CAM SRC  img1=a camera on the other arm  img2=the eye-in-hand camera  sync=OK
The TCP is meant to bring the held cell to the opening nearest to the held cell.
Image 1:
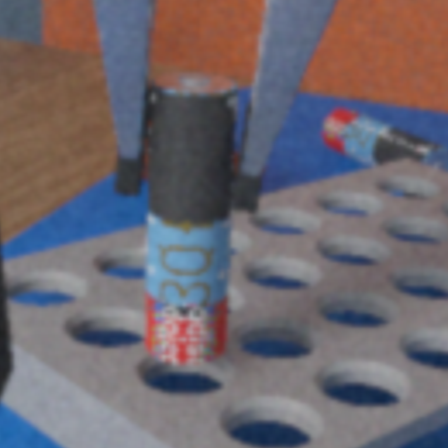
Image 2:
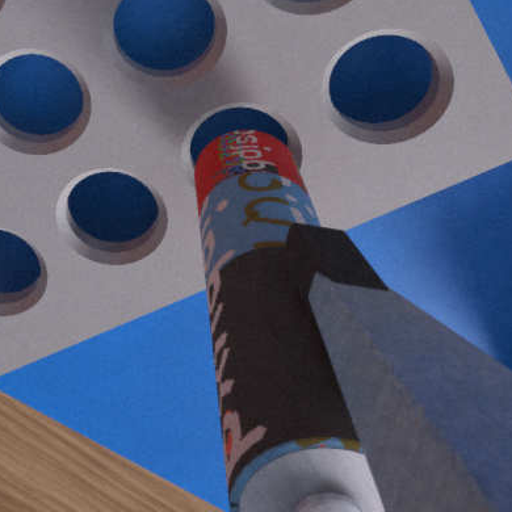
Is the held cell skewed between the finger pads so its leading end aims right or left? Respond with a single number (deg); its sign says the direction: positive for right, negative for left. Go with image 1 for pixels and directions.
+5.2

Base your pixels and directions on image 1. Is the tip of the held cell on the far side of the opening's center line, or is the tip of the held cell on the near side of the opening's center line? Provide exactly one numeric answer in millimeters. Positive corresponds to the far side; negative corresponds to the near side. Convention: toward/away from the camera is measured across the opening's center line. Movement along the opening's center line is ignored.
0.0

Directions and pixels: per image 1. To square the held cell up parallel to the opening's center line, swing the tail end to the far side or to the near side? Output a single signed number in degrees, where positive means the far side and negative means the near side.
0.0

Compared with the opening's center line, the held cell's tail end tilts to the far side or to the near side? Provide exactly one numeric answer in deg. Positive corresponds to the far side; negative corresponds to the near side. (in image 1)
0.0
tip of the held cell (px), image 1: (186, 346)
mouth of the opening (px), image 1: (185, 371)
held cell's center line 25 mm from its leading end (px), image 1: (188, 257)
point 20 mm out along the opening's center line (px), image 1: (187, 302)
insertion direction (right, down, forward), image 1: [-0.06, 0.91, 0.41]
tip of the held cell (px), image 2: (245, 174)
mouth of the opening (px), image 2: (240, 156)
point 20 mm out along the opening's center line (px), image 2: (253, 209)
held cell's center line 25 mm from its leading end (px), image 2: (264, 251)
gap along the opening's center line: 7.3 mm
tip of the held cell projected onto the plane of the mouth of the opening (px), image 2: (240, 156)
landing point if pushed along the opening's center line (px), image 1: (185, 371)
